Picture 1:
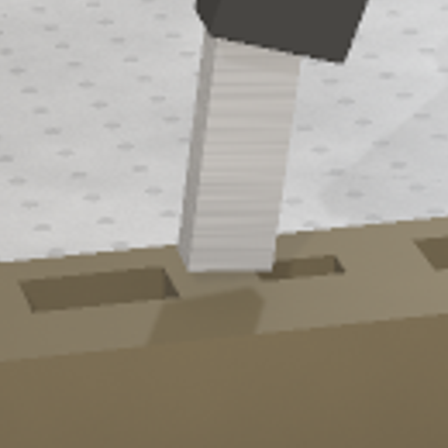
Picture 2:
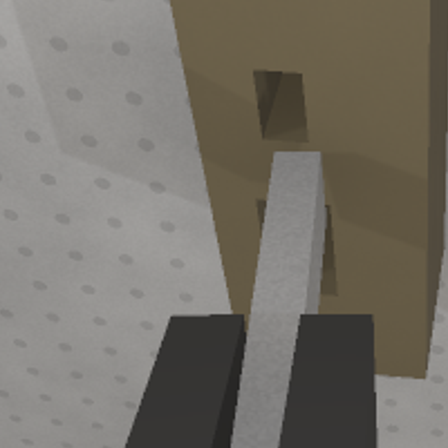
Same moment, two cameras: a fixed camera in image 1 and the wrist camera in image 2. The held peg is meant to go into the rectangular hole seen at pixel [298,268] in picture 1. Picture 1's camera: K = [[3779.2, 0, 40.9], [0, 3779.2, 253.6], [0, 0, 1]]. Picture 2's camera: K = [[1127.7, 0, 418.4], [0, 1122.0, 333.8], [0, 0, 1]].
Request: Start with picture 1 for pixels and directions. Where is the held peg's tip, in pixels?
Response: (224, 259)

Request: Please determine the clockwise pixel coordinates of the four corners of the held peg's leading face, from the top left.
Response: (177, 249), (260, 247), (272, 270), (188, 271)

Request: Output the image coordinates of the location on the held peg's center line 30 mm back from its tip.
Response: (246, 88)

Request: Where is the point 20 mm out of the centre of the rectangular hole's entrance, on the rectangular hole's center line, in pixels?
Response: (297, 151)

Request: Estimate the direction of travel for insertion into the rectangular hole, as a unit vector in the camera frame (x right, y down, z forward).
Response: [0.03, 0.92, 0.39]

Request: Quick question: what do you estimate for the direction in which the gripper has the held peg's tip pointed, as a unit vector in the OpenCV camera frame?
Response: [-0.09, 0.88, 0.47]

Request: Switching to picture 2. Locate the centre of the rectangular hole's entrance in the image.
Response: (281, 107)

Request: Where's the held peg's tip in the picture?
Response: (300, 185)

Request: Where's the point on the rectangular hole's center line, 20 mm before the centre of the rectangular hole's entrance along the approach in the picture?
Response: (255, 196)

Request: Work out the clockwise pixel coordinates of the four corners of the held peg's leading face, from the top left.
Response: (274, 151), (320, 151), (326, 218), (282, 218)

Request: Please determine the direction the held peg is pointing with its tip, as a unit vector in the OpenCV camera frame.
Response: [0.00, -0.71, 0.70]

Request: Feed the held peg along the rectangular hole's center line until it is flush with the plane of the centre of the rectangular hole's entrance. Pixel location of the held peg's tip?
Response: (305, 168)

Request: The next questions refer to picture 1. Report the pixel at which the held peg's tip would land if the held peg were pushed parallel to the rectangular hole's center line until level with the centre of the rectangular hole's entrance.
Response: (224, 283)

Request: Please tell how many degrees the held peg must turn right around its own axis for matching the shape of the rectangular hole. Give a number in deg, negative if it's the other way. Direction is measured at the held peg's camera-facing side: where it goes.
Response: -1

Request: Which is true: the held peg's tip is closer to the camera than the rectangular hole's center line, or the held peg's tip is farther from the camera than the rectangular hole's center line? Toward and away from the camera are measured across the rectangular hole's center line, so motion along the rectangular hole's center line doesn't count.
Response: Closer

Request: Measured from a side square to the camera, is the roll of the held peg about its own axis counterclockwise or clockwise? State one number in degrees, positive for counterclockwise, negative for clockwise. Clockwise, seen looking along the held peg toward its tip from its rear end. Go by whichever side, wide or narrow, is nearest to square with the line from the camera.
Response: 17

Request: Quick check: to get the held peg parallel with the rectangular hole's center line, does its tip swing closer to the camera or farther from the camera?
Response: Closer

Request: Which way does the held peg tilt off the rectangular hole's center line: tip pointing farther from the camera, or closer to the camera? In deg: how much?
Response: Farther, 5°

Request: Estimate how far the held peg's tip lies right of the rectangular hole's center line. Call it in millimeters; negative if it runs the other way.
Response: -11.6

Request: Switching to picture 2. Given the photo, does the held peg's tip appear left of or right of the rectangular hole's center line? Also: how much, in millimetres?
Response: Right, 6.2 mm

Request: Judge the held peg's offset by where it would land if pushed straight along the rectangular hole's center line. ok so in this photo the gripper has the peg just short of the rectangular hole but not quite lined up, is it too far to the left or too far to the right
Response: too far to the right
